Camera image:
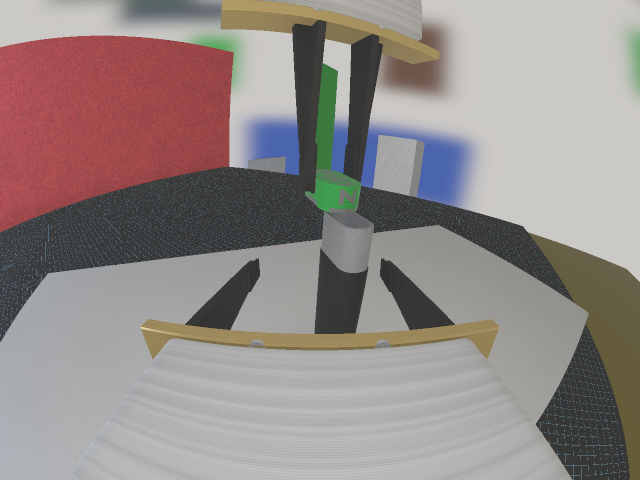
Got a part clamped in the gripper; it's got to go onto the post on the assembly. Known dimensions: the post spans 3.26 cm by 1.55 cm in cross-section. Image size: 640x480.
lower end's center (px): (329, 201)

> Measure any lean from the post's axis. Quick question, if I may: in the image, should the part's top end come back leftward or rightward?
It should come back 3° leftward.

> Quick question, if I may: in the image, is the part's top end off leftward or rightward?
It is off 3° rightward.
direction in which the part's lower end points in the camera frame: [-0.10, 0.89, 0.44]

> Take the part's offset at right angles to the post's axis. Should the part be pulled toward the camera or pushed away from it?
pulled
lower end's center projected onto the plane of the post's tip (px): (328, 208)
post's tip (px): (347, 216)
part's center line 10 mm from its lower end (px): (331, 182)
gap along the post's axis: 3.9 mm

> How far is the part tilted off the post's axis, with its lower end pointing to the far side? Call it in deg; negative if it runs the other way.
2
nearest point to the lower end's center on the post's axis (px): (348, 209)
